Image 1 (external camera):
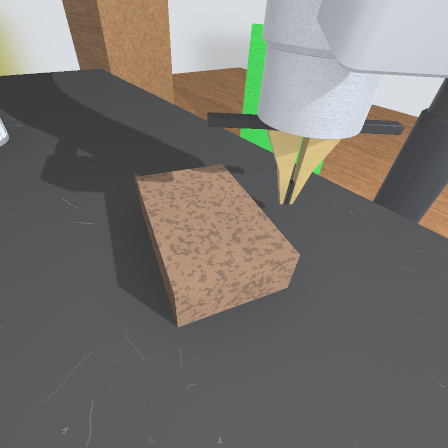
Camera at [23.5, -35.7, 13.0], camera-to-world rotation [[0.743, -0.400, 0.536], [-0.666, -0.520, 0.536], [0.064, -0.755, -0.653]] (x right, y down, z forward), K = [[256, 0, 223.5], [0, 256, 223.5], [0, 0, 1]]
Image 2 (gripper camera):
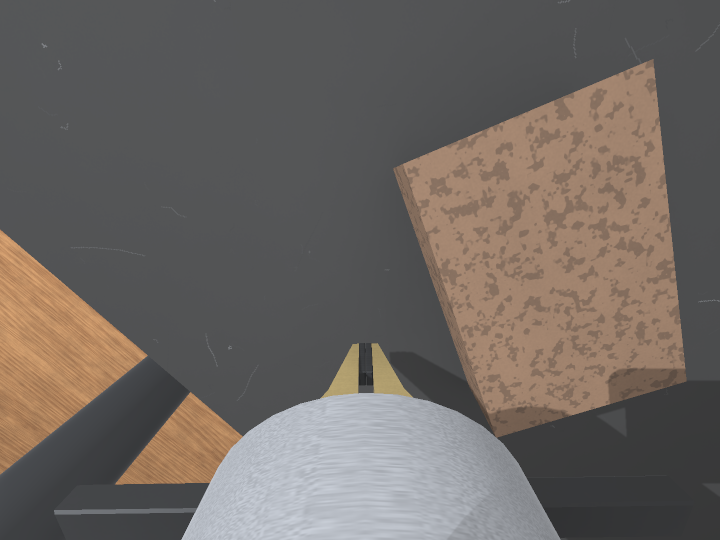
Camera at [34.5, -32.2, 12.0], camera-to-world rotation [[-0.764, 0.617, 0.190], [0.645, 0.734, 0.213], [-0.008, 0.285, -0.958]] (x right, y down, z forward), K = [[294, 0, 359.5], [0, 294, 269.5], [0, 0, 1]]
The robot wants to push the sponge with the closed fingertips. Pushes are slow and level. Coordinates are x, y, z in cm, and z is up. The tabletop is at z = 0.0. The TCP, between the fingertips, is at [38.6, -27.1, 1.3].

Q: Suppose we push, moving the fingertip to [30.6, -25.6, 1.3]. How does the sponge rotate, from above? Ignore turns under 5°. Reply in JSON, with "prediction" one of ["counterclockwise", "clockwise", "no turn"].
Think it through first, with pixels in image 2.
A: The push goes from [365, 348] to [558, 253].
In image 2, it goes mostly right.
The center of mass is at [533, 270].
The push's line passes through the center of mass.
Pushing right, through the center of mass, slides it with almost no turn.
Answer: {"prediction": "no turn"}
